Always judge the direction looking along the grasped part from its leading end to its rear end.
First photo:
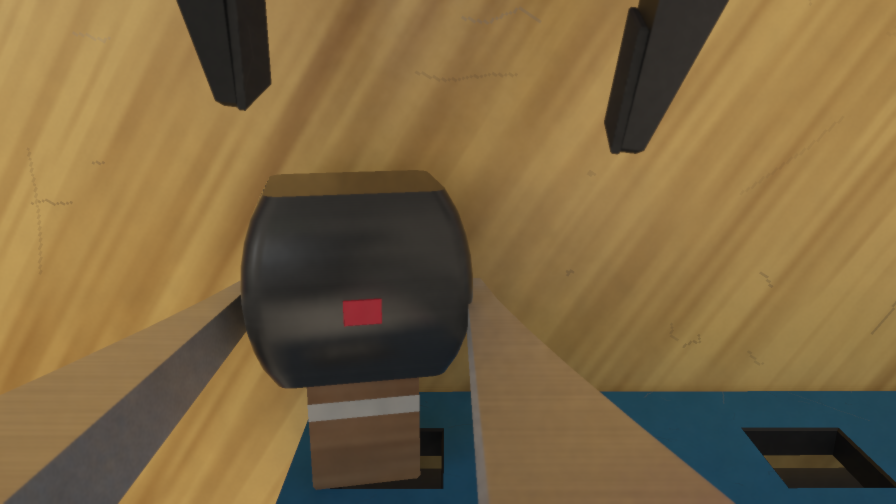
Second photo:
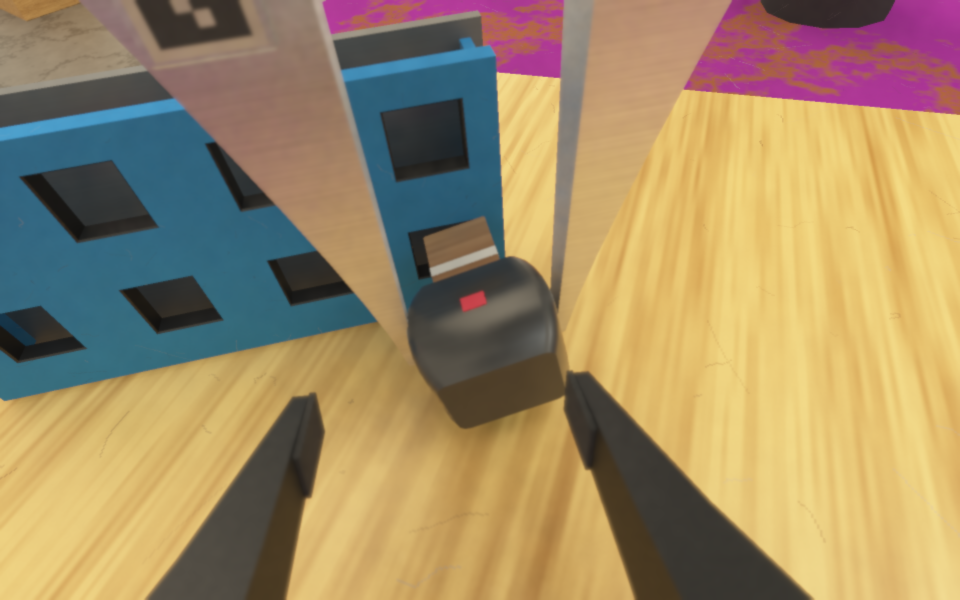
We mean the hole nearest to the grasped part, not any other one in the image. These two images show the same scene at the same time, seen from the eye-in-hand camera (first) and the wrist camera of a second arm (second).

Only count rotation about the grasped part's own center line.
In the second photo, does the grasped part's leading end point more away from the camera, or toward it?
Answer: away

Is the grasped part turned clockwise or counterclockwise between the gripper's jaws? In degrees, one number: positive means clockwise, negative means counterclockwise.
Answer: +11
